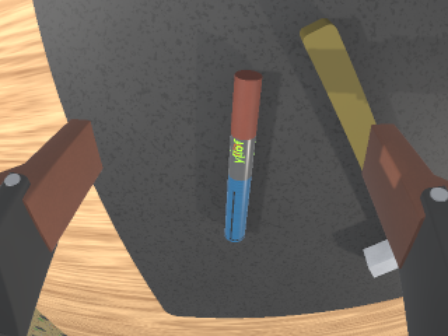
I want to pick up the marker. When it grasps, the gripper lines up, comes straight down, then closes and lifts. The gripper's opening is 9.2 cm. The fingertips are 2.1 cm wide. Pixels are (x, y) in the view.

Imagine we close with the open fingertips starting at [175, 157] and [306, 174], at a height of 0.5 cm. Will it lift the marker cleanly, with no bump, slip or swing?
Yes
